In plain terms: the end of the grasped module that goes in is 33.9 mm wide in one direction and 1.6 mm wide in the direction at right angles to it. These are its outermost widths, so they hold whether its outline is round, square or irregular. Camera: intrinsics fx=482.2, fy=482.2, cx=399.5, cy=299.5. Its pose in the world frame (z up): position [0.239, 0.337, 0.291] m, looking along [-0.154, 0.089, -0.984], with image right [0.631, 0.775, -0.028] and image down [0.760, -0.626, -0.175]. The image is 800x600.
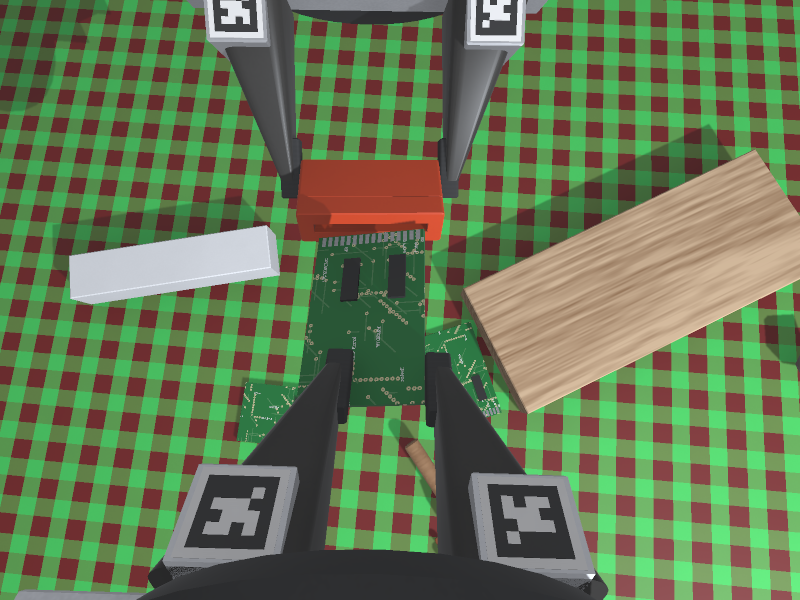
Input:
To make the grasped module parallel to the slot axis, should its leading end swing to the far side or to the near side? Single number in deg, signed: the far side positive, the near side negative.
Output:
0

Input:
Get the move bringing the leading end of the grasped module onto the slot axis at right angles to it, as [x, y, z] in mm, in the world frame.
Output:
[0.0, -0.2, -0.3]
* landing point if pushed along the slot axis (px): (371, 227)

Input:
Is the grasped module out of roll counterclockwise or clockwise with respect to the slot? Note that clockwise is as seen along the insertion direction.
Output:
counterclockwise
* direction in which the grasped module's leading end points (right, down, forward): [0.03, -0.86, 0.52]

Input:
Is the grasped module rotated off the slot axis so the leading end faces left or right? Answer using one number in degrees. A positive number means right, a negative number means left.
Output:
4
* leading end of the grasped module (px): (371, 234)

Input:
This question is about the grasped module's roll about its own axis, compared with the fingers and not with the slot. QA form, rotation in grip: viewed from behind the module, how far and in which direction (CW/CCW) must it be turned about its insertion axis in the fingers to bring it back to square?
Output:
12° CW

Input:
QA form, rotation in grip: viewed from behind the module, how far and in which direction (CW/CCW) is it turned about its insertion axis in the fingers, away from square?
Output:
12° CCW
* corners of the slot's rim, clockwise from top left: (313, 224), (427, 224), (426, 231), (314, 232)

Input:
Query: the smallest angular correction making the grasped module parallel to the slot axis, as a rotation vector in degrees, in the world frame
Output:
[-1, 1, 3]

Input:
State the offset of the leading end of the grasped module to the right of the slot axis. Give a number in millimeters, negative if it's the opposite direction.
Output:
0.1

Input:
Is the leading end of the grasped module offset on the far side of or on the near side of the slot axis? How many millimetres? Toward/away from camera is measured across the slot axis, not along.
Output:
0.4 mm to the near side
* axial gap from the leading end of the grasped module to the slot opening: 2.9 mm
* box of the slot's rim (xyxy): [313, 224, 427, 232]
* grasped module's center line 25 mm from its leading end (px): (366, 302)
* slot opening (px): (371, 228)
